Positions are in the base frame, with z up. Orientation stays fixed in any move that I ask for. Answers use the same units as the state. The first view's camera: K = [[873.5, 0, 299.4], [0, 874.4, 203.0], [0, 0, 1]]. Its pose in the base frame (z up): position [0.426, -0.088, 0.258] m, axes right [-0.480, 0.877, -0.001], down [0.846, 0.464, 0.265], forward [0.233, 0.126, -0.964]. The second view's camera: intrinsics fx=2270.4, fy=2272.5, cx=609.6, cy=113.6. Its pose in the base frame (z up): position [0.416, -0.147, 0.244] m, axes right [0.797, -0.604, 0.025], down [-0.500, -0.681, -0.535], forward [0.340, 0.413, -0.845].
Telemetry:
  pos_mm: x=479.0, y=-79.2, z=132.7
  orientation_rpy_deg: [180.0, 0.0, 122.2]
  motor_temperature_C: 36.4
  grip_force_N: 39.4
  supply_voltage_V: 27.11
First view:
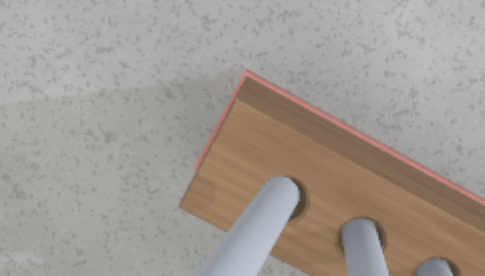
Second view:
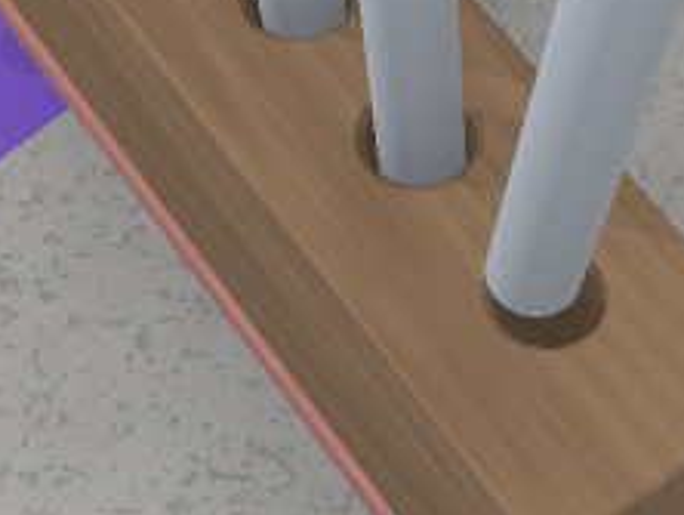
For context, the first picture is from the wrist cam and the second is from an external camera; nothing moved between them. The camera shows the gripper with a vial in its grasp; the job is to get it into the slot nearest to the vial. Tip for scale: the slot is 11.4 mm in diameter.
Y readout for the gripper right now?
-79.2 mm
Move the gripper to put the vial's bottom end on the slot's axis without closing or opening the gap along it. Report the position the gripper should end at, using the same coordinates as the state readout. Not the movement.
x=483.0, y=-76.6, z=132.7
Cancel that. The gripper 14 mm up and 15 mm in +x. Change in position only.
x=15.0, y=0.0, z=14.0
